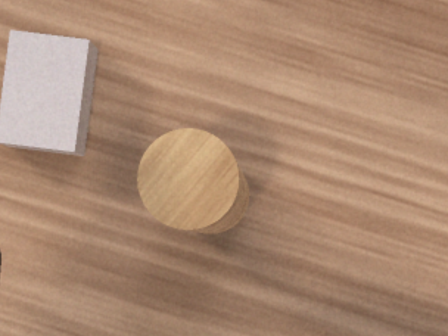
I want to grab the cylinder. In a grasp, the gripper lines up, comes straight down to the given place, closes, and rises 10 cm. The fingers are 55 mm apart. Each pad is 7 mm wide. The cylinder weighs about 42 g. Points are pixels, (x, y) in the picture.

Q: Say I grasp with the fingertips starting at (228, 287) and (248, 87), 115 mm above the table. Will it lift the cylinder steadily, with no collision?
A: No.
